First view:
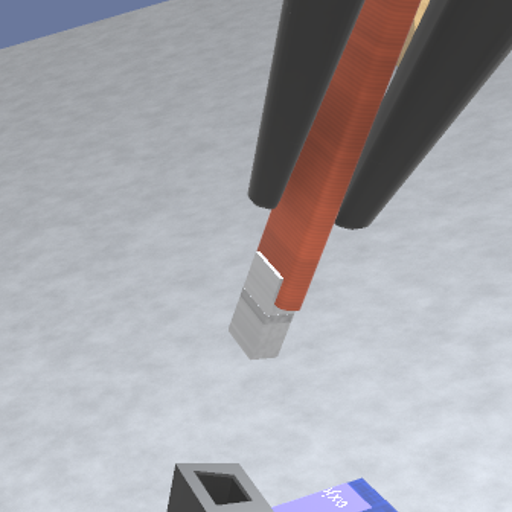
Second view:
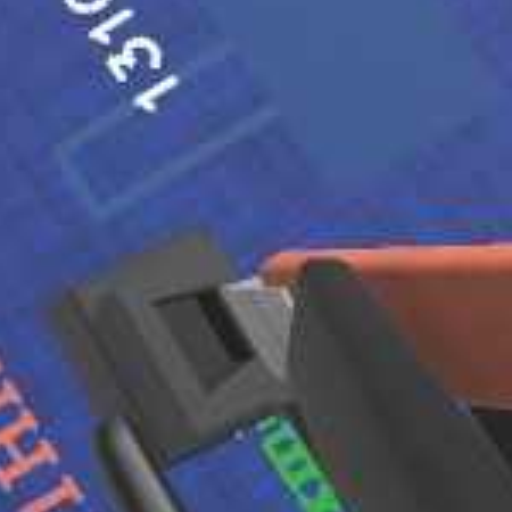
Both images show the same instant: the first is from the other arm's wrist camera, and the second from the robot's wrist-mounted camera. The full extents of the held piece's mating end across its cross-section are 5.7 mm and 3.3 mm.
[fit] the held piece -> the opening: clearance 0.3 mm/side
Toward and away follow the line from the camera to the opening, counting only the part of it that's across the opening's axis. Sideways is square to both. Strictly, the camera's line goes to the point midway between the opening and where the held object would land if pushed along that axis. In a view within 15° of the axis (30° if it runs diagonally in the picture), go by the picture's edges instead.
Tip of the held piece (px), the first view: (253, 346)
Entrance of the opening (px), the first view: (223, 487)
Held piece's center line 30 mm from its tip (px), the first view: (352, 80)
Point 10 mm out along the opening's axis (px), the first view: (239, 410)
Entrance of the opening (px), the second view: (208, 336)
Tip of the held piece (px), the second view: (268, 318)
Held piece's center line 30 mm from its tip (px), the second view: (491, 327)
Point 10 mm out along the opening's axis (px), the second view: (239, 326)
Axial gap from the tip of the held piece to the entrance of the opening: 18.0 mm
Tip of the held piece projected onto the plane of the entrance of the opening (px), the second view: (208, 338)
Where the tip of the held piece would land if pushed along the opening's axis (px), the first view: (224, 488)
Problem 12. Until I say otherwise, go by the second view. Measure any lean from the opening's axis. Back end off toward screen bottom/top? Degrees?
Toward screen bottom, 5°
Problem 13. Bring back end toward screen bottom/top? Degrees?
Toward screen top, 5°
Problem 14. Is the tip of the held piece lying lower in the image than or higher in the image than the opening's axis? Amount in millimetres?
Lower, 0.1 mm
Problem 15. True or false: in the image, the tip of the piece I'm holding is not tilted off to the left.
False
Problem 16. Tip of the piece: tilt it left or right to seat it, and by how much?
Right by 7°
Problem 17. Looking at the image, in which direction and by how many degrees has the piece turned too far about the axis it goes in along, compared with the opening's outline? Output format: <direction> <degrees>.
counterclockwise 3
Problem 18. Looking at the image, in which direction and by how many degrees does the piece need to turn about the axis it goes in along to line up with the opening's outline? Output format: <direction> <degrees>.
clockwise 3
